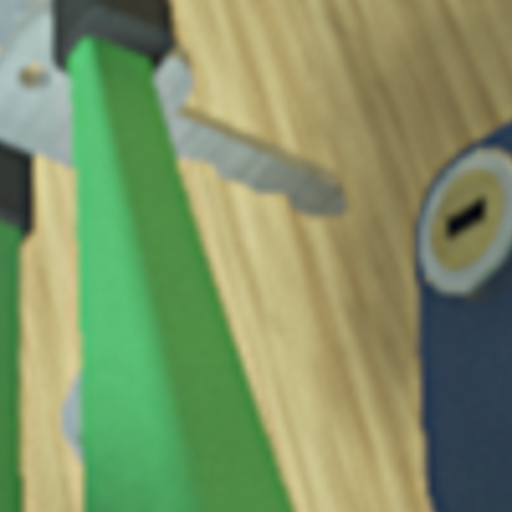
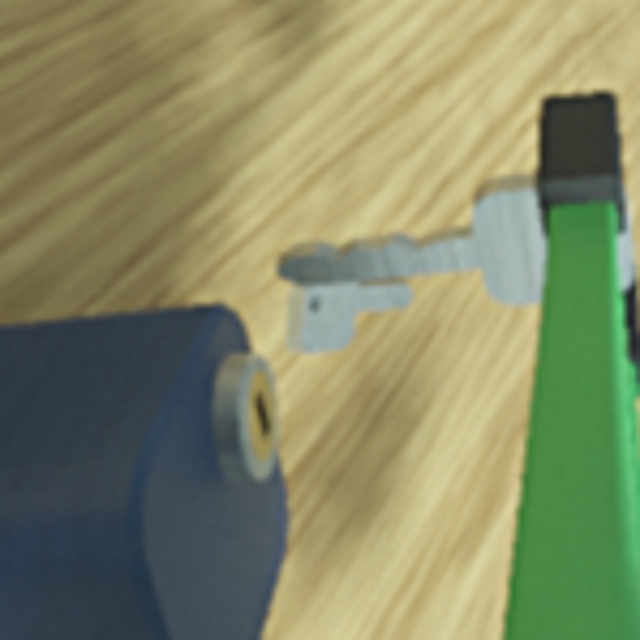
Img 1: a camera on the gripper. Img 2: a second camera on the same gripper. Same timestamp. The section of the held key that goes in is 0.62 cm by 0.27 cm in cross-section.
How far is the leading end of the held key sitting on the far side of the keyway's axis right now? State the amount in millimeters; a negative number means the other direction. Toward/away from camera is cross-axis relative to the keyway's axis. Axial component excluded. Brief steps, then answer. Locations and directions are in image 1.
Image 1: leading end at (342, 204), keyway at (466, 218)
Image 2: leading end at (278, 266), keyway at (262, 415)
Let g be the gap along the axis, d the offset away from image 1's camera, and s the offset downward in image 1
s ≈ 4.6 mm
In image 1 it looks 14.3 mm out along the axis: 0.81 g + 0.58 d - 0.01 s = 14.3
In image 2 it looks -19.6 mm across the axis (down is positive): -1.0 d - 0.08 s = -19.6
Solving: g = 3.9 mm, d = 19.2 mm
Answer: 19.2
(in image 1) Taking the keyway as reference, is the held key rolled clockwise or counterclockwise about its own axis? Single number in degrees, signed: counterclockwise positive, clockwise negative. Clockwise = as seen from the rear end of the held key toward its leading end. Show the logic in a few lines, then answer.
Across its leading end, its midline runs from (337, 208) to (346, 199)
Matched to the keyway, that would run from (337, 207) to (346, 201)
So it's rolled about 14° counterclockwise
Answer: 14
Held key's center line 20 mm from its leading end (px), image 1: (209, 144)
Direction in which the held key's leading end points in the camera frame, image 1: [0.86, 0.42, 0.30]
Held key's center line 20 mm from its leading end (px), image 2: (425, 251)
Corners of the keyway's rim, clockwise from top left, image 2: (259, 387), (269, 427), (264, 442), (254, 401)
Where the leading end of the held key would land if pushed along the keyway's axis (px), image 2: (249, 269)
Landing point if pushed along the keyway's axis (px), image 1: (366, 215)
